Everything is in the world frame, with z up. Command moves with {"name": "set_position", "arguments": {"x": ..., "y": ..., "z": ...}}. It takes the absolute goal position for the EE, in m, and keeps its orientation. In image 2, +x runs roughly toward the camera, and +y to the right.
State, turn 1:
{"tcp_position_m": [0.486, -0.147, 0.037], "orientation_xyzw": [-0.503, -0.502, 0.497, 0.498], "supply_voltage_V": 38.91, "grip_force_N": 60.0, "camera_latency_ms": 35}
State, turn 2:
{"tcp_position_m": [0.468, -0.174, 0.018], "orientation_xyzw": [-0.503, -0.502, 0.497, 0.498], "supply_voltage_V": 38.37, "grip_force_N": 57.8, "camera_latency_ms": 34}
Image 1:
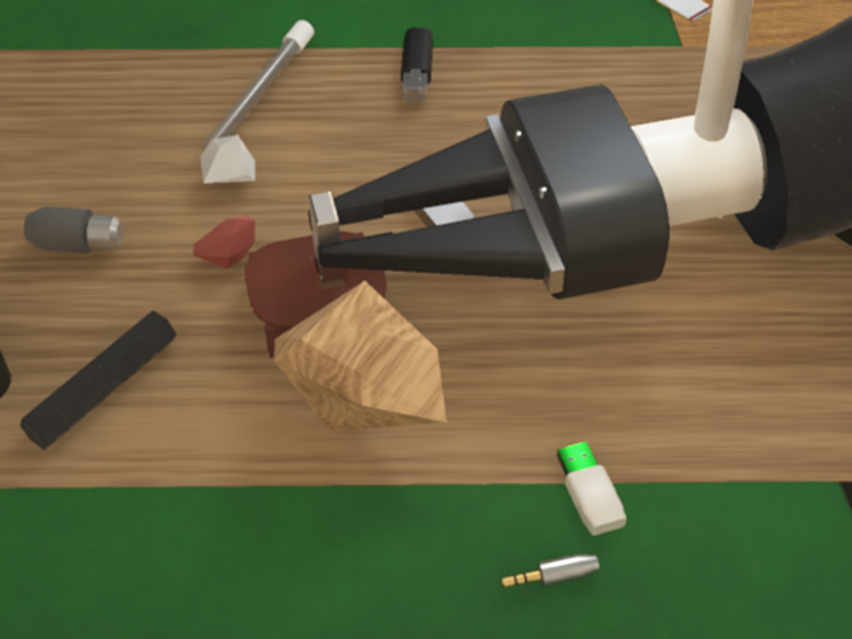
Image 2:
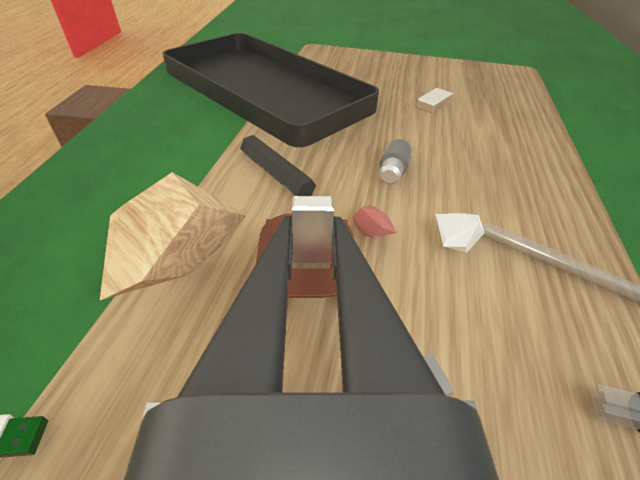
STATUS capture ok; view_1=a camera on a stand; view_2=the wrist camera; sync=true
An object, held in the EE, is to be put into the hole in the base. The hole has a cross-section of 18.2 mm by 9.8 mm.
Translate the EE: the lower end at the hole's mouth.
{"name": "set_position", "arguments": {"x": 0.468, "y": -0.174, "z": 0.017}}
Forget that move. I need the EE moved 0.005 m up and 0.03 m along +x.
{"name": "set_position", "arguments": {"x": 0.498, "y": -0.174, "z": 0.023}}
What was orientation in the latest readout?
[-0.503, -0.502, 0.497, 0.498]
